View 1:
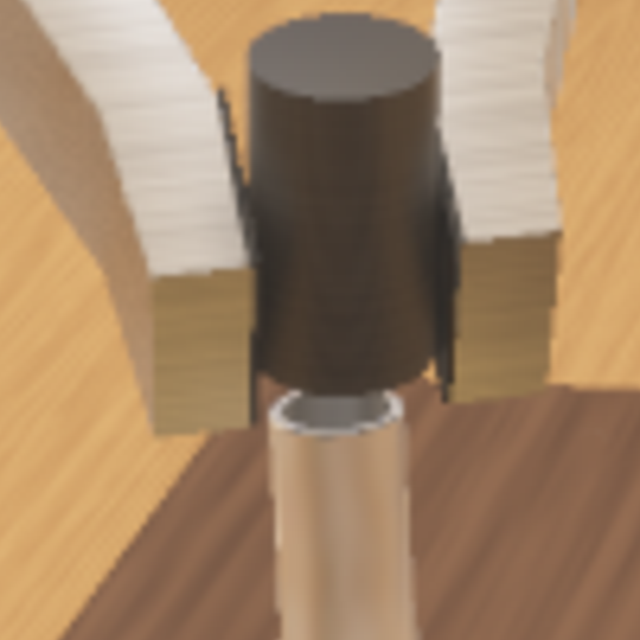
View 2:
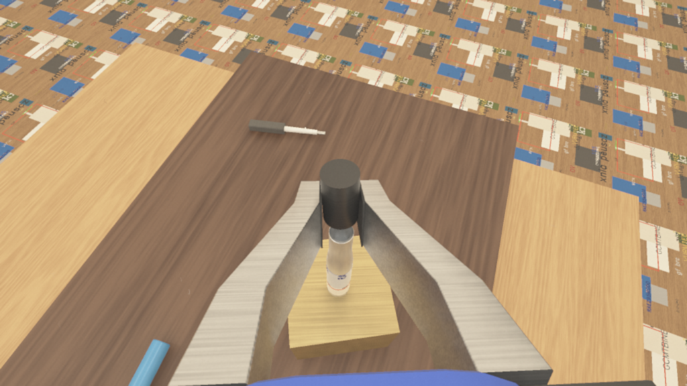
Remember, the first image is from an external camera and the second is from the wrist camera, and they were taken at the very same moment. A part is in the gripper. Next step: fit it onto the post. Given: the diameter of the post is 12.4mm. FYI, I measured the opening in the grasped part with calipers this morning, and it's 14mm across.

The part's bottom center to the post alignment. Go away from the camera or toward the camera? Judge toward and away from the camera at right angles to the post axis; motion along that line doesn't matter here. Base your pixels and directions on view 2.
Toward
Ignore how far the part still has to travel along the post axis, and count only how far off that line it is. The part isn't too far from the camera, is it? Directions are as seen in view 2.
Yes, it is.
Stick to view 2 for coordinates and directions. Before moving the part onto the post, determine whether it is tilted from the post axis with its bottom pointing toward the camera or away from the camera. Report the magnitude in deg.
Toward, 9 deg
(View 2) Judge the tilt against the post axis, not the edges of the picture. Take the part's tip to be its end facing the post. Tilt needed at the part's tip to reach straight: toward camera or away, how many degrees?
Away, 9°
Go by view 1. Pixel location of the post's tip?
(336, 408)
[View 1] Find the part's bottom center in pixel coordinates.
(343, 352)
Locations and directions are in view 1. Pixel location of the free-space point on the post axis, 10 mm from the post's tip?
(330, 305)
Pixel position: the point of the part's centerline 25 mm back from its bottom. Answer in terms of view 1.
(343, 101)
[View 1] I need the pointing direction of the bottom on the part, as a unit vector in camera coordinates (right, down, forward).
[0.03, 0.83, 0.55]
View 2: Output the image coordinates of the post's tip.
(341, 231)
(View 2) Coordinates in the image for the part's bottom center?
(340, 215)
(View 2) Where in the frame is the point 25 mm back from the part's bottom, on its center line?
(340, 180)
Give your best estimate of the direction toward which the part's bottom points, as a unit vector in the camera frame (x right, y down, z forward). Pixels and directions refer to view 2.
[0.02, 0.64, 0.77]
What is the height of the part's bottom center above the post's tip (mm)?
7.4 mm
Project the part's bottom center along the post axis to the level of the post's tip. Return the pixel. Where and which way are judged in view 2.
(340, 222)
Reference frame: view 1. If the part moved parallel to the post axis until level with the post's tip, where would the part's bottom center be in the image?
(347, 428)
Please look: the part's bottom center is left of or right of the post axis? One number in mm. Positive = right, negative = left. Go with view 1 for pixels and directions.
0.9
